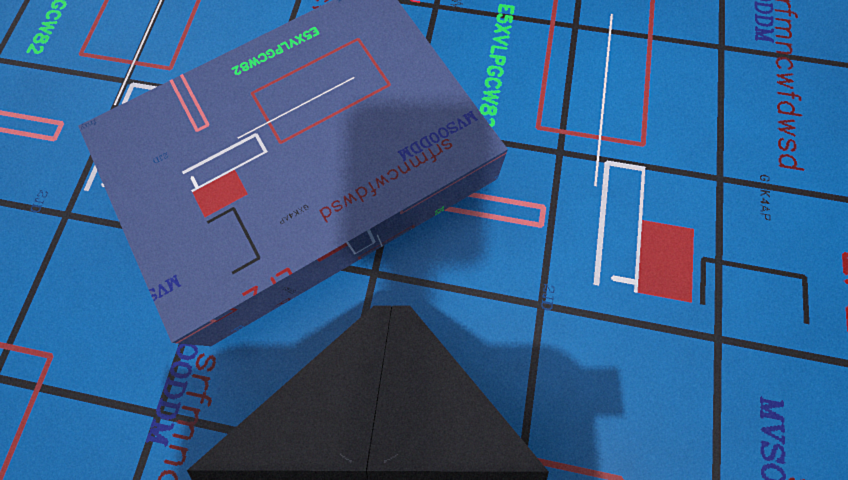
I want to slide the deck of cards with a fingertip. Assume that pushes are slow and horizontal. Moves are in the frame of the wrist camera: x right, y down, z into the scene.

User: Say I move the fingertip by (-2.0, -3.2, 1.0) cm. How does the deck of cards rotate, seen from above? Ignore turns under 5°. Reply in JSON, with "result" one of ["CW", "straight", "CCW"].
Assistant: {"result": "straight"}

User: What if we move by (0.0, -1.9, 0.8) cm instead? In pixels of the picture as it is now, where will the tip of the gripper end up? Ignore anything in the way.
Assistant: (395, 241)

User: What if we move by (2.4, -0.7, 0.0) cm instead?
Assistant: (489, 291)
